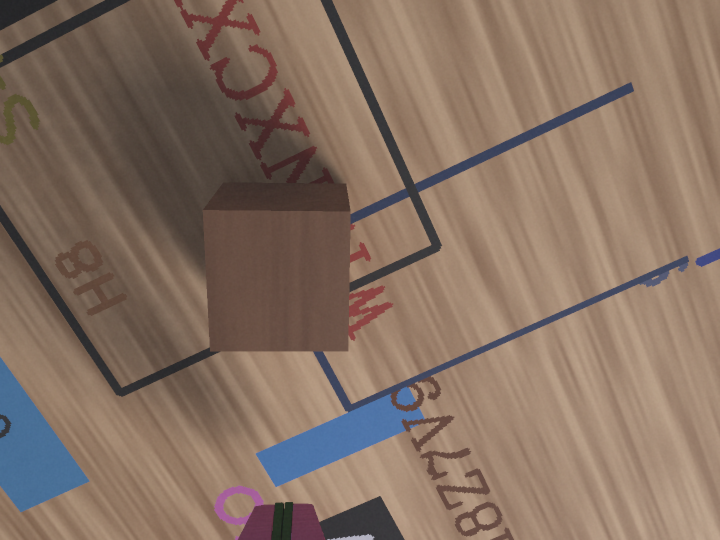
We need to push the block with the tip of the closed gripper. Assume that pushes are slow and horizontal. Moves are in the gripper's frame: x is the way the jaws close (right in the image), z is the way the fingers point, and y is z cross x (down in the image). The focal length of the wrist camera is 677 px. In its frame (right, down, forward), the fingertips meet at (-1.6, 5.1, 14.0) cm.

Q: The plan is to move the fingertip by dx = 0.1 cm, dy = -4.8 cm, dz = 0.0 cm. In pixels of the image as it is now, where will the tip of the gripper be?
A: (282, 297)

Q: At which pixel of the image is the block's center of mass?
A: (282, 262)

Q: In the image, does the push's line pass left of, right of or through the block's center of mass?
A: Through it

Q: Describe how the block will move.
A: It slides along with almost no turn.
